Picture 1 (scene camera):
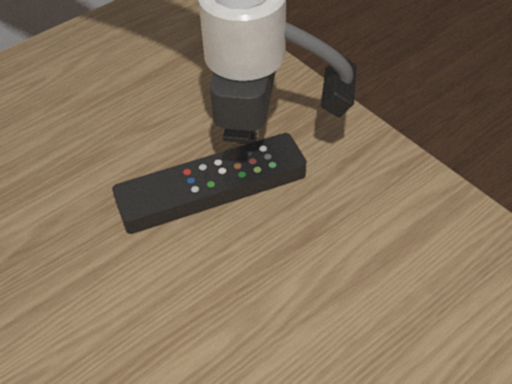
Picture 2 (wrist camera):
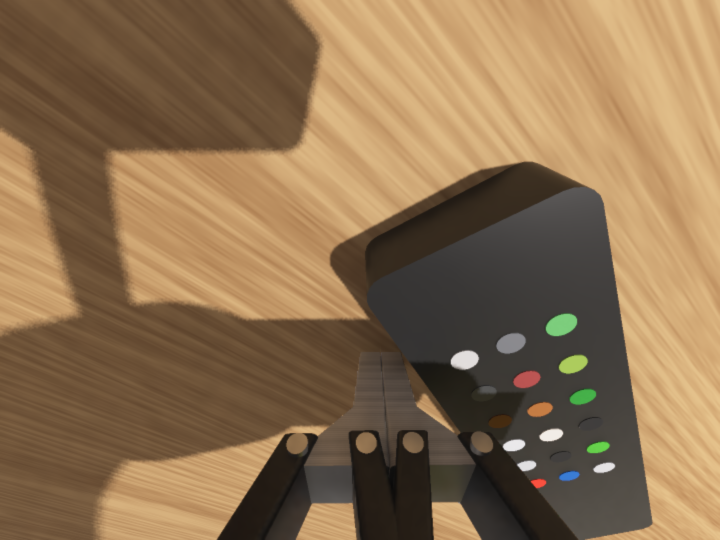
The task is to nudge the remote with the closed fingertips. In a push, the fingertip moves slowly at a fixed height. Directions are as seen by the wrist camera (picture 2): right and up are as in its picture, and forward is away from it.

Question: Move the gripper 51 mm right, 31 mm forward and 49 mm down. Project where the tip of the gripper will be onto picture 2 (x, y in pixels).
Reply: (494, 462)

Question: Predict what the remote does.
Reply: It slides along with almost no turn.

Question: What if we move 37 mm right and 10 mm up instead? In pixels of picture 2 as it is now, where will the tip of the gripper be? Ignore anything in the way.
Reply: (494, 342)

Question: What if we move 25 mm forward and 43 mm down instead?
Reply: (374, 457)
